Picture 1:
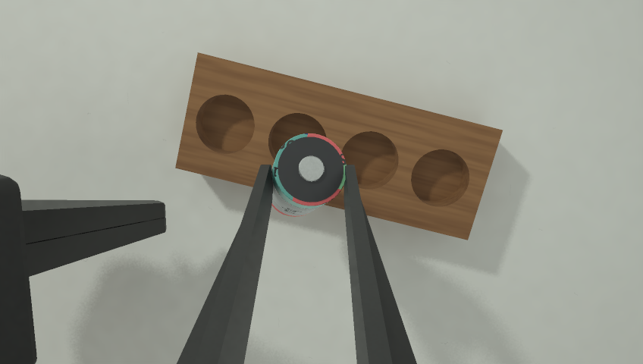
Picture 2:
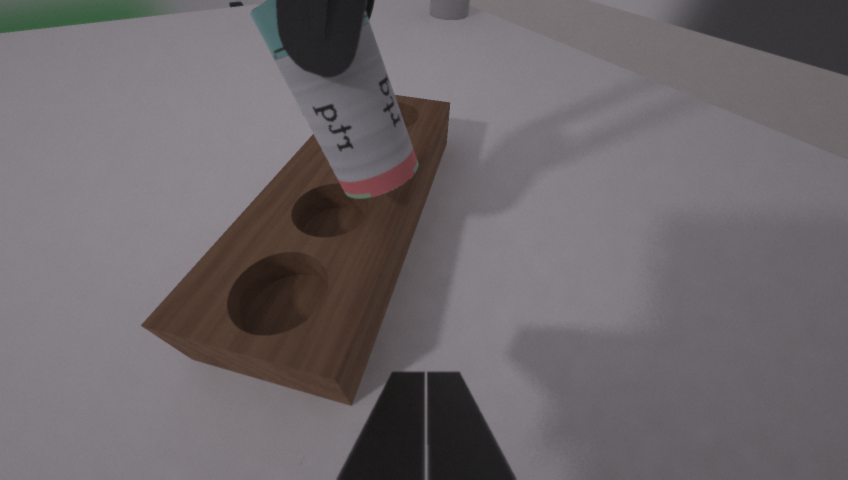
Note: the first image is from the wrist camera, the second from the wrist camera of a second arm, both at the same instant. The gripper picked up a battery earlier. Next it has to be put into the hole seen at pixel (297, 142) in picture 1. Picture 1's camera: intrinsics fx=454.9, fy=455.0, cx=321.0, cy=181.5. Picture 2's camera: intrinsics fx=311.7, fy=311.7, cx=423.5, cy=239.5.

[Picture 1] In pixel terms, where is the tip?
[294, 188]
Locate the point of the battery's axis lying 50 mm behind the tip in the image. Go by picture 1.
[311, 169]
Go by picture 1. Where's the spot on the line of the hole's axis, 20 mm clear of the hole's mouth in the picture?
[294, 146]
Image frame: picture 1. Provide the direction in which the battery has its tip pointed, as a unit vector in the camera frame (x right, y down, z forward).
[-0.17, 0.15, 0.97]
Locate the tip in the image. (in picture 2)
[381, 176]
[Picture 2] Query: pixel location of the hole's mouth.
[331, 208]
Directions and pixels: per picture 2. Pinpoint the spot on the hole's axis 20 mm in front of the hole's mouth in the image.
[318, 162]
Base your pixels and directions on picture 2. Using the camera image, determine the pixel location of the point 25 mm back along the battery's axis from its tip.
[348, 100]
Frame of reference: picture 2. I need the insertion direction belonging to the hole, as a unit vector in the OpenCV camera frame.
[-0.02, 0.65, 0.76]
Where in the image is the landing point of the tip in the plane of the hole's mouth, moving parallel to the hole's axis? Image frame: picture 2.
[384, 210]
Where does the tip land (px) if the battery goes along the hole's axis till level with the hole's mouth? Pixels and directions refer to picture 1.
[296, 182]
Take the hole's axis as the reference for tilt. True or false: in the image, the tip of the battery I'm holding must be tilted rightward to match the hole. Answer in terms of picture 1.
True
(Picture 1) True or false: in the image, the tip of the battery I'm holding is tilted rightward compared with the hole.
False
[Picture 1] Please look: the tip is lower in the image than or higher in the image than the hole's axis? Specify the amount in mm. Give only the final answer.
Lower, 19.7 mm
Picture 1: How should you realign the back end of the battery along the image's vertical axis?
Tilt it down
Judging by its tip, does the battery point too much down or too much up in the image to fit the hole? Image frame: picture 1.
down
